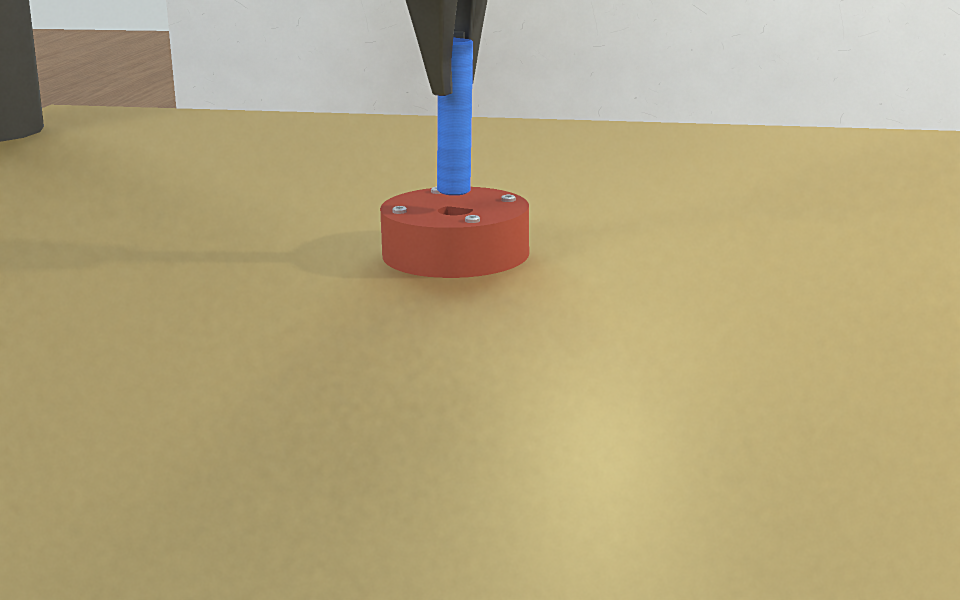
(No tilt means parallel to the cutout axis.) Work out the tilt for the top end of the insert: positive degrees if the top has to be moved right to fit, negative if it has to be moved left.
-2°

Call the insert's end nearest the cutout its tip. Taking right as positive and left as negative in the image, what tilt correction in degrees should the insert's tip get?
2°

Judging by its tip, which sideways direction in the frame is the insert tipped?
Left
